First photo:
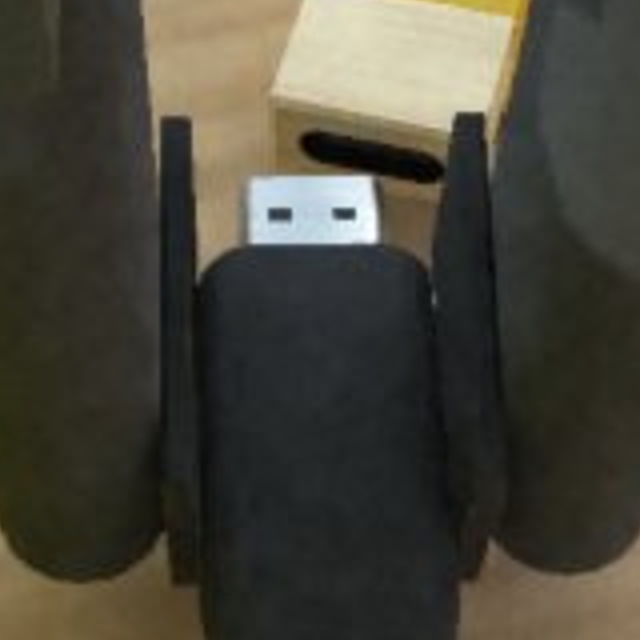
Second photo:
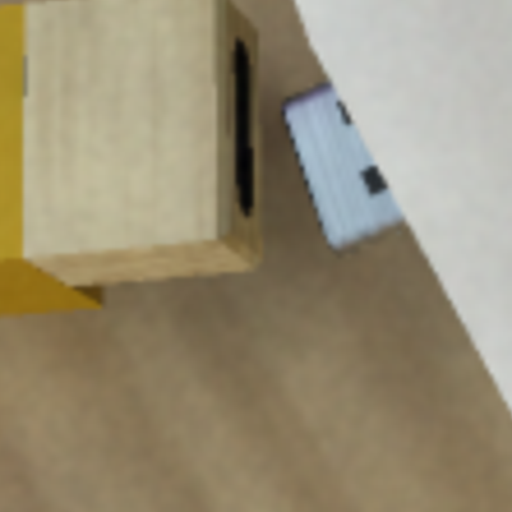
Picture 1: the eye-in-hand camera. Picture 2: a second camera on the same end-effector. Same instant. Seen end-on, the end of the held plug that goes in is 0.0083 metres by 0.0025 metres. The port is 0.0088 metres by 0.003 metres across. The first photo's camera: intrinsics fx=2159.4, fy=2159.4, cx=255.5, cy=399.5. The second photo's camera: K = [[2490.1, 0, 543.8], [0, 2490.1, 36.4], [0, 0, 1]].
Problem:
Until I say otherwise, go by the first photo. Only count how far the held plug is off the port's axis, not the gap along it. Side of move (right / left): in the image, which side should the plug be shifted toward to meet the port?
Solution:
Right
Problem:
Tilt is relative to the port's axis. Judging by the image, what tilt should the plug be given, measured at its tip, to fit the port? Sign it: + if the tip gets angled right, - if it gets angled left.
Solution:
14.9°
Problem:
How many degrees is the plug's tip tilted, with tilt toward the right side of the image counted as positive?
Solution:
-14.9°
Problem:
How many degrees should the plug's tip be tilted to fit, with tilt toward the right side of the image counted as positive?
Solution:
14.9°
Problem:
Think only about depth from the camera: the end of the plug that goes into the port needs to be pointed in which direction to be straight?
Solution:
Toward the camera
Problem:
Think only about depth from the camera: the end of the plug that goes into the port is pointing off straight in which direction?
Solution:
Away from the camera
